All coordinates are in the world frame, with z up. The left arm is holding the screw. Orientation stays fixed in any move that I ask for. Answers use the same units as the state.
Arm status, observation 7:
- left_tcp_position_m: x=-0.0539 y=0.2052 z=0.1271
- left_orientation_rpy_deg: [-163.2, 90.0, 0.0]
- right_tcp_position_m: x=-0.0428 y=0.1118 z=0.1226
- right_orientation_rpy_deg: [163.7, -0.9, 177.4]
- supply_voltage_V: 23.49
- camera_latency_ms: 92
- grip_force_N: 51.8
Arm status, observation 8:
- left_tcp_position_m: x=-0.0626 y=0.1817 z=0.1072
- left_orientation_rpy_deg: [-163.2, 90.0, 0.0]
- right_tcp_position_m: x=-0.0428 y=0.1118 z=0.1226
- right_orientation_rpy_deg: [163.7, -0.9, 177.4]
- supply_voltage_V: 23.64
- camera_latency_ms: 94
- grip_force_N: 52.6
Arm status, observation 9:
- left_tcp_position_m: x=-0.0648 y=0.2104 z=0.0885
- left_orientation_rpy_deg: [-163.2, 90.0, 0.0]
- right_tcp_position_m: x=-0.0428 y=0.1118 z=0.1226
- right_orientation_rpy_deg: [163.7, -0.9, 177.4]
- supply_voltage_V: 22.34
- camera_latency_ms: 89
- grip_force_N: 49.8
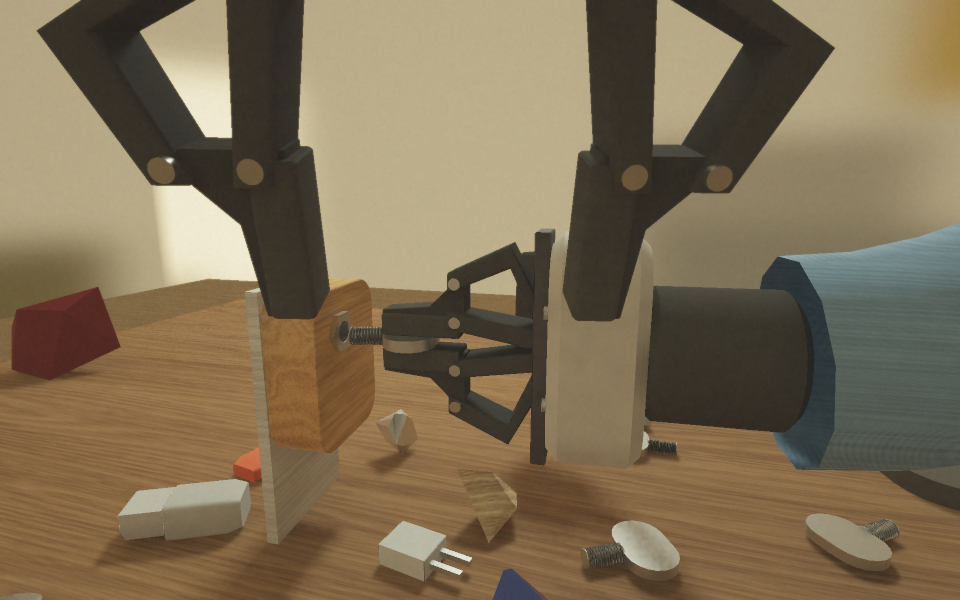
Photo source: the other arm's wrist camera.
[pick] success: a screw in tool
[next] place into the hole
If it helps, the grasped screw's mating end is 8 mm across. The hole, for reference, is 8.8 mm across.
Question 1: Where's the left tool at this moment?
x=-0.0648 y=0.2104 z=0.0885
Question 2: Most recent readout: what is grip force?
49.8 N
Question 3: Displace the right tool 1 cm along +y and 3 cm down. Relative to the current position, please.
x=0.0000 y=0.0100 z=-0.0300
